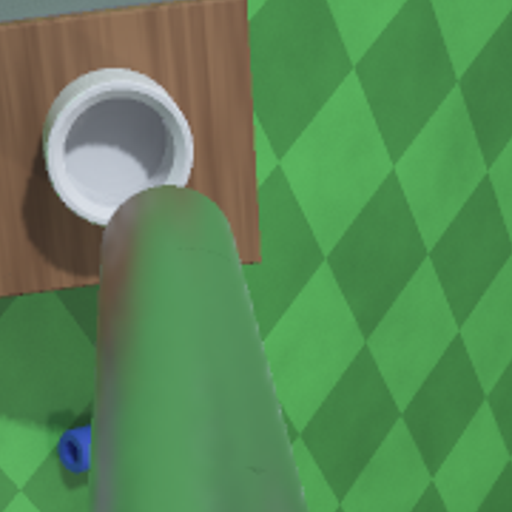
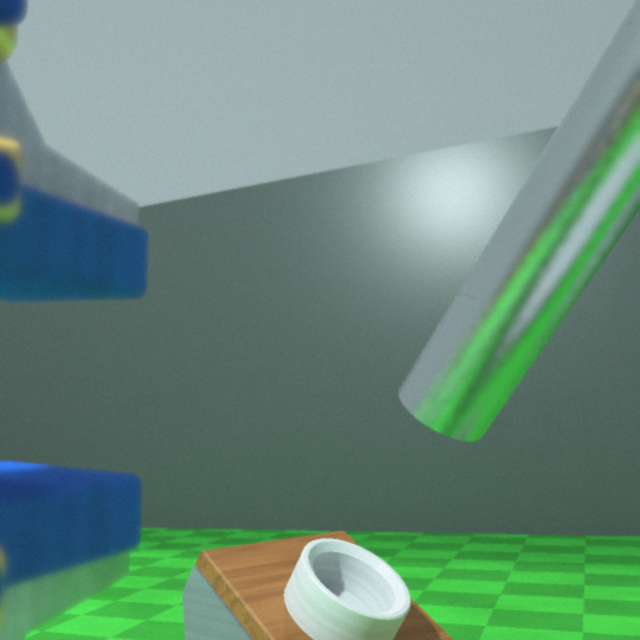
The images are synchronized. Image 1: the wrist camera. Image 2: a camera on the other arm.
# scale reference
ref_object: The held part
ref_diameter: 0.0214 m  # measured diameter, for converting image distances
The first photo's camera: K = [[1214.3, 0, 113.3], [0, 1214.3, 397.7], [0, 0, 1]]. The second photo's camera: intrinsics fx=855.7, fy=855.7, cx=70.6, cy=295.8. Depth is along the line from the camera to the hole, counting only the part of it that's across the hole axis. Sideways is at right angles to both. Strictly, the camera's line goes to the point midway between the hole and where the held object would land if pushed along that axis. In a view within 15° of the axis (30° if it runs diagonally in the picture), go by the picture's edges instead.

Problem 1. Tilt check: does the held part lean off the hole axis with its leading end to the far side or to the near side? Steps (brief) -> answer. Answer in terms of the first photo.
If it were straight, the held part would be seen about 20° from end-on
It's seen about 18° from end-on
Its rear end leans 20 - 18 = 2° to the near side, so its leading end points to the far side
Answer: Far side
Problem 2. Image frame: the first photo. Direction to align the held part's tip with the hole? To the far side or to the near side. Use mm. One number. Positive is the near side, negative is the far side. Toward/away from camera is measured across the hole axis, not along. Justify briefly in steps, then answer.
The first photo: leading end at (167, 250), hole at (120, 156)
The second photo: leading end at (440, 411), hole at (356, 575)
Let g be the gap along the axis, d the offset away from the first photo's camera, and s the offset to the right in the first photo
s ≈ 0.7 mm
In the first photo it looks 16.7 mm out along the axis: 0.26 g + 0.96 d - 0.01 s = 16.7
In the second photo it looks 44.6 mm out along the axis: 0.85 g + 0.52 d + 0.12 s = 44.6
Solving: g = 50.0 mm, d = 3.9 mm
Answer: 3.9
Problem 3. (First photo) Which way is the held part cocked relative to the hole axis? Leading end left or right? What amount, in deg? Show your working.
Leading end at (167, 250)
50 mm back along its center line: (180, 375)
If it were straight, that would be at (226, 377)
The difference has a component of 40.4 px left
At about 8.11 px/mm, that's 40.4 / 8.11 = 5.0 mm
Its rear end leans asin(5.0 / 50) = 6° that way, so its leading end points right
Answer: Right, 6 degrees
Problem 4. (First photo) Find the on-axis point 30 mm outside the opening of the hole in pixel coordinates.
(139, 198)
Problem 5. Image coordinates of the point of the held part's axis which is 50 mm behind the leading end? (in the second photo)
(555, 234)
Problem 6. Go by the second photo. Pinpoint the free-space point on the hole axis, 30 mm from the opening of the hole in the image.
(403, 484)
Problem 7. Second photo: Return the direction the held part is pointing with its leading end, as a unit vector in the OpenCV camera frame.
[-0.29, 0.83, 0.48]
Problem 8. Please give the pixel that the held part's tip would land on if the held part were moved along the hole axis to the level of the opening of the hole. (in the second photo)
(359, 569)
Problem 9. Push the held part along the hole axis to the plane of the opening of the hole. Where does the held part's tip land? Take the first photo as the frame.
(130, 170)
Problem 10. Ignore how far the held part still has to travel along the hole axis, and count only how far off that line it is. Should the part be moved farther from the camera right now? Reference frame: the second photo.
No
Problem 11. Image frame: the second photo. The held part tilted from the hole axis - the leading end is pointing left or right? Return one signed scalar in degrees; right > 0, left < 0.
-5
